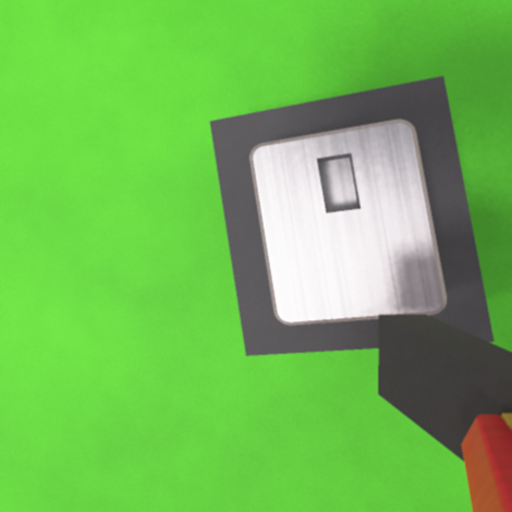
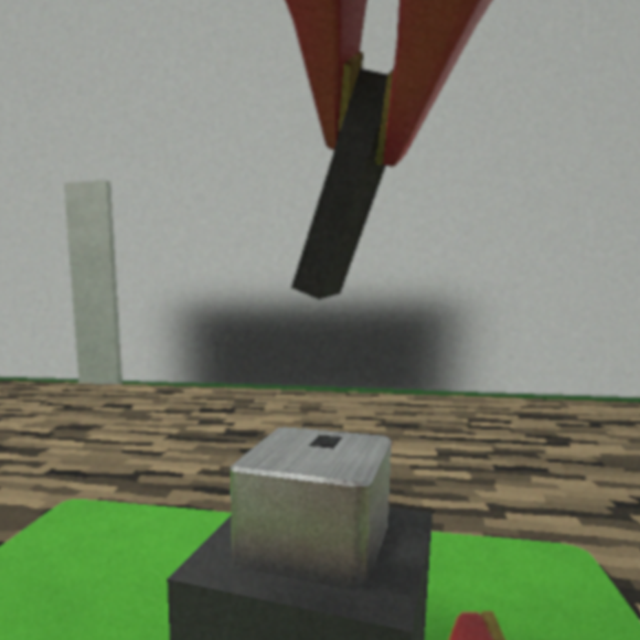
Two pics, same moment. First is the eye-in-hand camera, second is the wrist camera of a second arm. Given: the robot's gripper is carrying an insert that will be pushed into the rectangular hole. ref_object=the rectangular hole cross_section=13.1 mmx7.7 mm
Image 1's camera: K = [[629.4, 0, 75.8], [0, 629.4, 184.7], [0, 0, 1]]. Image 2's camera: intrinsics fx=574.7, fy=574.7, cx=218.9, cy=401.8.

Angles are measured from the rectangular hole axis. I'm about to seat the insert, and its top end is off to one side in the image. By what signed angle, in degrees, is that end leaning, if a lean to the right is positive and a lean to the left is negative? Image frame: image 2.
18°

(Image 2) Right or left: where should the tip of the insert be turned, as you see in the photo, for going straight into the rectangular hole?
right

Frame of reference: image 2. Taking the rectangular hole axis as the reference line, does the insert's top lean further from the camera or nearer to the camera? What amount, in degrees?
Nearer, 12 degrees

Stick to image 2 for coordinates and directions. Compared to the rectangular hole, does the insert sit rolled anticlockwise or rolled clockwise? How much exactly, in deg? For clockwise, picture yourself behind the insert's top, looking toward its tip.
Clockwise, 8 degrees

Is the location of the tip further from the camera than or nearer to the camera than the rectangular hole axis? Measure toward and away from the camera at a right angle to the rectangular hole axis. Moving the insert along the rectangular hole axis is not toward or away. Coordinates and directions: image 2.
Nearer

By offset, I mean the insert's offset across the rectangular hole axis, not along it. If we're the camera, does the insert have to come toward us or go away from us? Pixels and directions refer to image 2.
away from us

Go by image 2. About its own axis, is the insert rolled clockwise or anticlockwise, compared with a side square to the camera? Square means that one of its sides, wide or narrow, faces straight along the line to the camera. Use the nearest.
Clockwise

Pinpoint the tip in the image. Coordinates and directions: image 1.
[401, 354]

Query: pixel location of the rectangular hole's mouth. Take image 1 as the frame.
[338, 183]

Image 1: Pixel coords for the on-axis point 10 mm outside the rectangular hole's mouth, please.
[339, 181]

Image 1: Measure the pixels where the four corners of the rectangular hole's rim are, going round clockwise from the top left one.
[316, 158], [351, 152], [361, 208], [325, 213]

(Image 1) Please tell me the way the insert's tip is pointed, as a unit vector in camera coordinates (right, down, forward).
[0.02, -0.03, 1.00]

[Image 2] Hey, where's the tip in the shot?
[316, 291]

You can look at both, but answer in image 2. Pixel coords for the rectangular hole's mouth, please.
[326, 441]

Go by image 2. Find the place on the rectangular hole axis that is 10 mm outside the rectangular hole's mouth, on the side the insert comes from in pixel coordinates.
[326, 408]

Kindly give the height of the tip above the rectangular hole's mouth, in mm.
45 mm

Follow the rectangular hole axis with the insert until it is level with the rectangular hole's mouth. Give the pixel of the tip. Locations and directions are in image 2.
[313, 475]

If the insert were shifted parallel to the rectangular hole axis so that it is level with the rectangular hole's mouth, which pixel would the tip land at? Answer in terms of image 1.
[379, 311]

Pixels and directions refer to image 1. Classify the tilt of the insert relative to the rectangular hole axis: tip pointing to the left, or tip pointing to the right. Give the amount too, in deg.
Left, 21 degrees

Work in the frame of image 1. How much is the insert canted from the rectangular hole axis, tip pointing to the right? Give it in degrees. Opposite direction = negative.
-21
